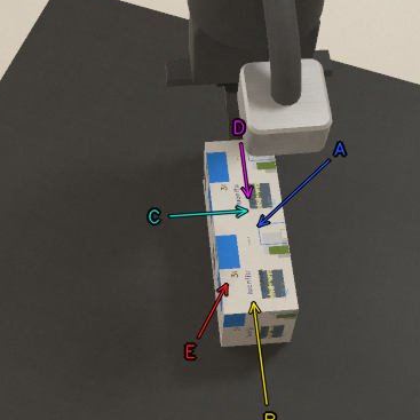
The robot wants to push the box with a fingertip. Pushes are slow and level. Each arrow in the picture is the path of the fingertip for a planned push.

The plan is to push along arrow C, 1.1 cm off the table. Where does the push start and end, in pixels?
From [169, 216] to [246, 211]

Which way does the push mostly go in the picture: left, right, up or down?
right

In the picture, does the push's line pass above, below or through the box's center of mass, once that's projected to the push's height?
Above it

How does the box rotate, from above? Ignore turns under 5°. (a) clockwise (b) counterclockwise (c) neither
a
